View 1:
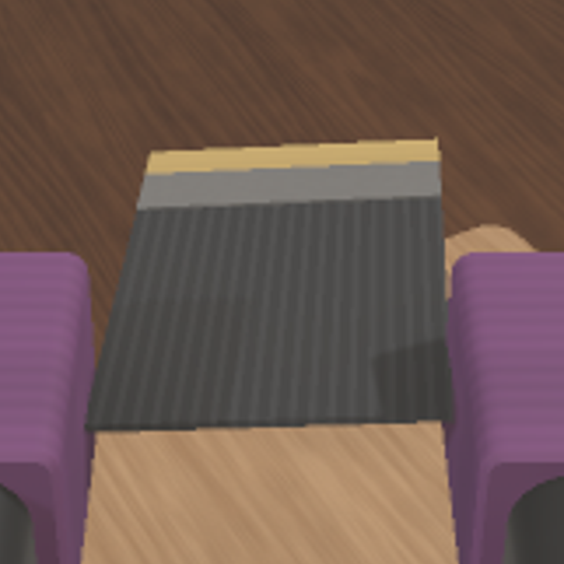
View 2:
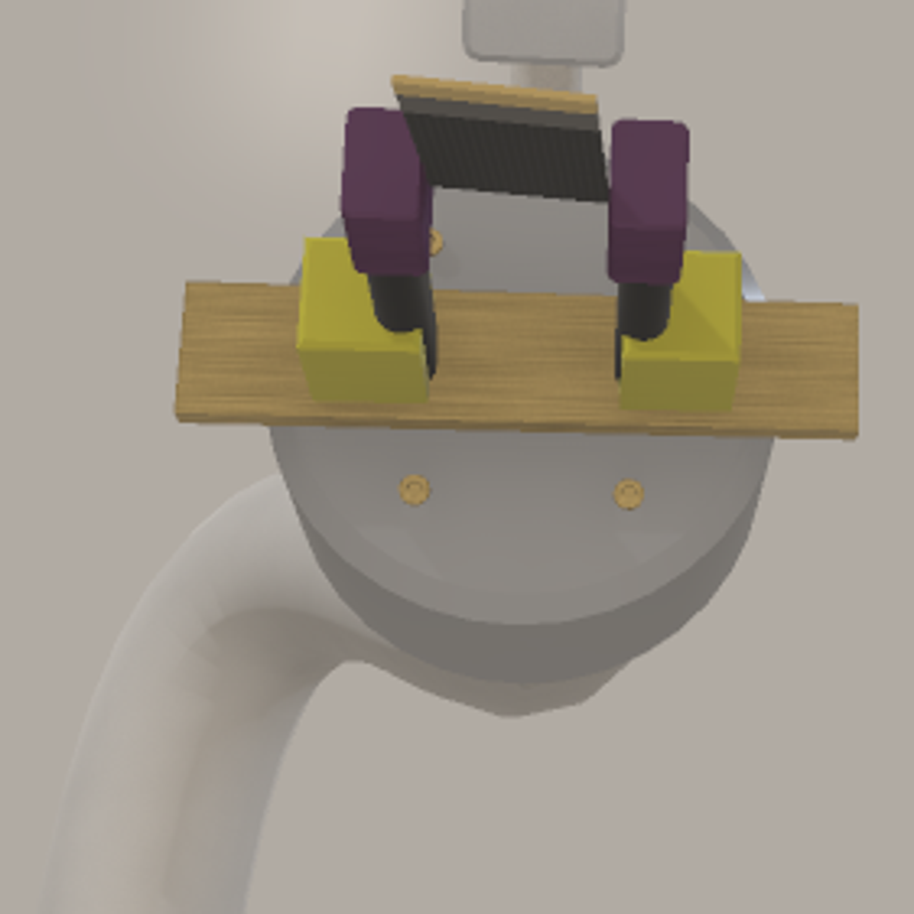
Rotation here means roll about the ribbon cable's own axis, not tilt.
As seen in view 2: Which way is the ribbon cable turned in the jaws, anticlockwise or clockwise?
clockwise
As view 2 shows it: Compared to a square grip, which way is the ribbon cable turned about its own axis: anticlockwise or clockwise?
clockwise
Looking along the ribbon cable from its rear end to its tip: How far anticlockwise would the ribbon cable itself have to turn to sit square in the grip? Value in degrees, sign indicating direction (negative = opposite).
-4.5
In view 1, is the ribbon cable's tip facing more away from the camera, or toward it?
away
